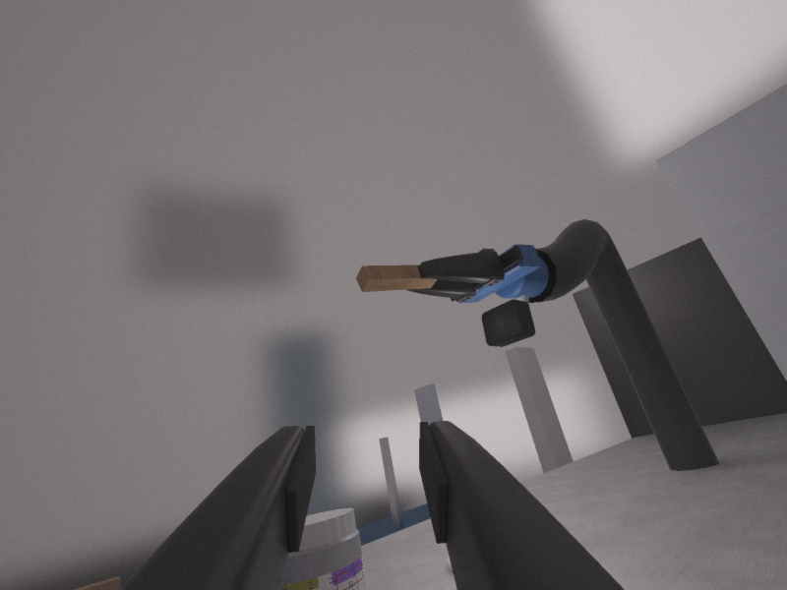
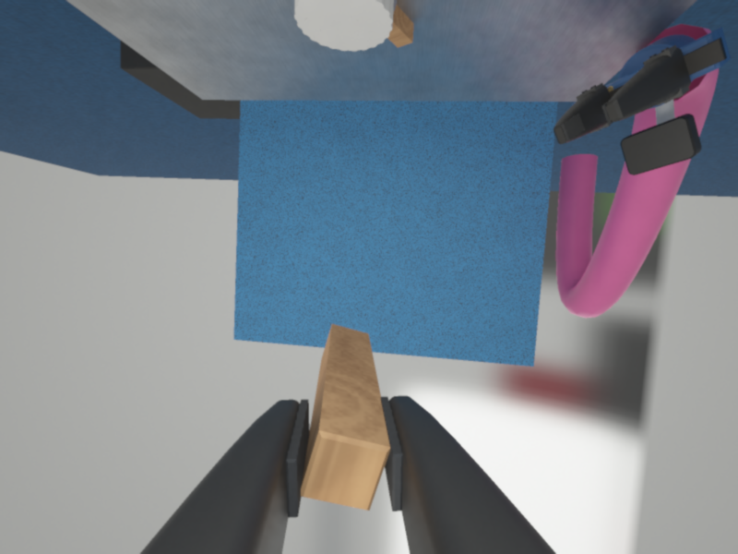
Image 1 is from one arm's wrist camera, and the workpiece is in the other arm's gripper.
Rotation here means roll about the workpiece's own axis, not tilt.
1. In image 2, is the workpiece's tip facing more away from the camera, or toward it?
away

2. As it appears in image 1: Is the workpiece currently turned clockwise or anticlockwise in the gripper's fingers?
anticlockwise

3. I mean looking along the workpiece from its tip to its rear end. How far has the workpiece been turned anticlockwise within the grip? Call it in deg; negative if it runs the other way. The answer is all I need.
17
